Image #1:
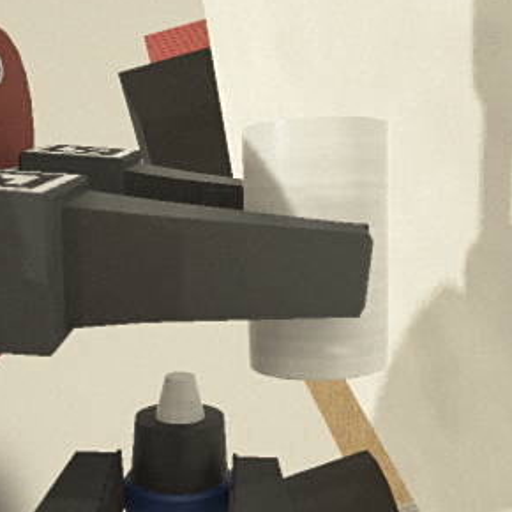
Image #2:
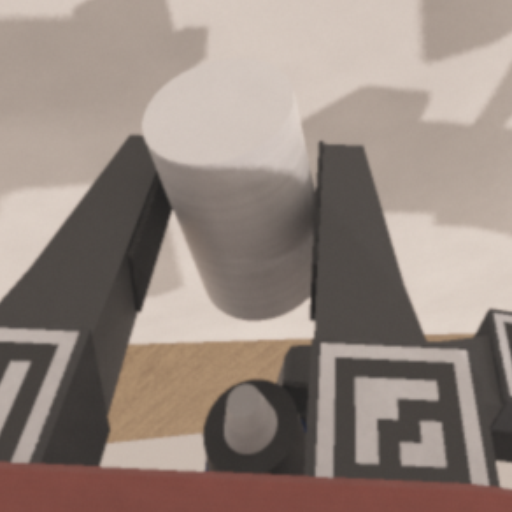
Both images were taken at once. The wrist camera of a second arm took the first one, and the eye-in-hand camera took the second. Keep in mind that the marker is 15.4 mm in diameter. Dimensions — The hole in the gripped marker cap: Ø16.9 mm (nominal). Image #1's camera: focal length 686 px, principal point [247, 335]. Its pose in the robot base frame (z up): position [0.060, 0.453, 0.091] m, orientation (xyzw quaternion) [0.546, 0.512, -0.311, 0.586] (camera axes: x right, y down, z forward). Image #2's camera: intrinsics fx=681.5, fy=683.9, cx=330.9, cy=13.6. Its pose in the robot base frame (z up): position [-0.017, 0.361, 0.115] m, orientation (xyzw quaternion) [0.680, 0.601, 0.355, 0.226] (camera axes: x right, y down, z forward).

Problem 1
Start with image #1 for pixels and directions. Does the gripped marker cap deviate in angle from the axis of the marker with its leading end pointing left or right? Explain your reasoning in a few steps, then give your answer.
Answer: Leading end at [318, 364]
30 mm back along its center line: [314, 160]
If it were straight, that would be at [328, 159]
The difference has a component of 13.0 px left
At about 7.01 px/mm, that's 13.0 / 7.01 = 1.9 mm
Its tail end leans asin(1.9 / 30) = 4° that way, so its leading end points right
=> right
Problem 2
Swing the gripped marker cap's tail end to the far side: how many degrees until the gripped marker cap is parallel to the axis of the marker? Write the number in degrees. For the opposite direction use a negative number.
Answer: -2
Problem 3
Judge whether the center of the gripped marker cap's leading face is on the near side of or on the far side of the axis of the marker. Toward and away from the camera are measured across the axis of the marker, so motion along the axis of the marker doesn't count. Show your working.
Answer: Image #1: leading end at [318, 364], marker at [180, 375]
Image #2: leading end at [265, 262], marker at [243, 400]
Let g be the gap along the axis, d the offset away from image #1's camera, and s the offset to the right in image #1
s ≈ 21.1 mm
In image #1 it looks 1.6 mm out along the axis: 0.96 g + 0.27 d - 0.03 s = 1.6
In image #2 it looks 9.2 mm across the axis (right is positive): -0.93 d + 0.37 s = 9.2
Solving: g = 2.7 mm, d = -1.5 mm
=> near side
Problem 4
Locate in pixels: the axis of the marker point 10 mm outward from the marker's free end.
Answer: [180, 311]
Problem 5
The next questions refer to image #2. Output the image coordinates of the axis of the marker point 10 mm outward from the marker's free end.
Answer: [231, 358]
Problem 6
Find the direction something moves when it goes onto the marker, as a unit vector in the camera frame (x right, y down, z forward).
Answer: [0.09, 0.85, 0.51]
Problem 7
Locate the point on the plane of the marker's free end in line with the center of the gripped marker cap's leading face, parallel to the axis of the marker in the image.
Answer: [267, 273]
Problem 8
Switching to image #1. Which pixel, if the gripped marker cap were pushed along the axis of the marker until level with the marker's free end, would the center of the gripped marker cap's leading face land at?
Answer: [317, 382]
